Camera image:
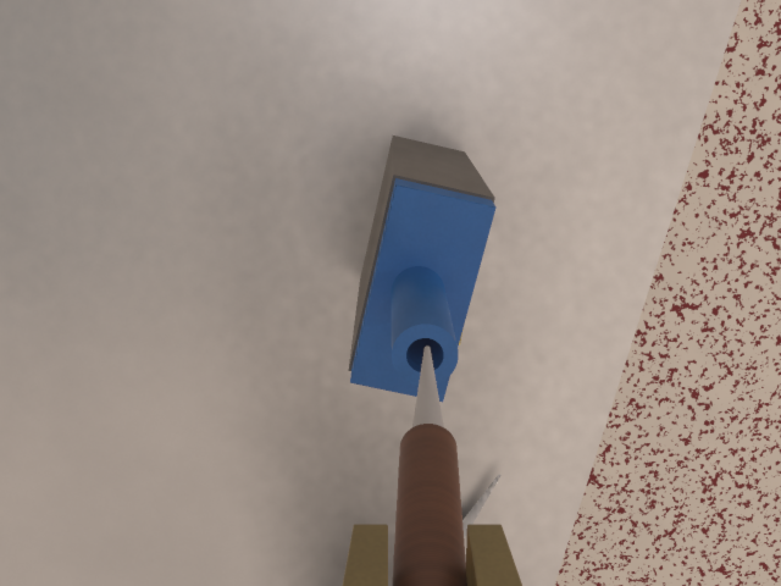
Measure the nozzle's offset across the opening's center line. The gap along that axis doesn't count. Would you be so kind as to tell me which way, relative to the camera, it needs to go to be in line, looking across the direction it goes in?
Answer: Away from the camera
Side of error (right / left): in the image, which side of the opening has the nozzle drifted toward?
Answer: Right
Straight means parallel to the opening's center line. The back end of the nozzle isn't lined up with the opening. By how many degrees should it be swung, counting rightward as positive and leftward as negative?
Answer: +2°
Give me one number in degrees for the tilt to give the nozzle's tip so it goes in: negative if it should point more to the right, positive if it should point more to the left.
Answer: +2°
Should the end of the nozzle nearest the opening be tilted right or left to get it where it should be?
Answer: left
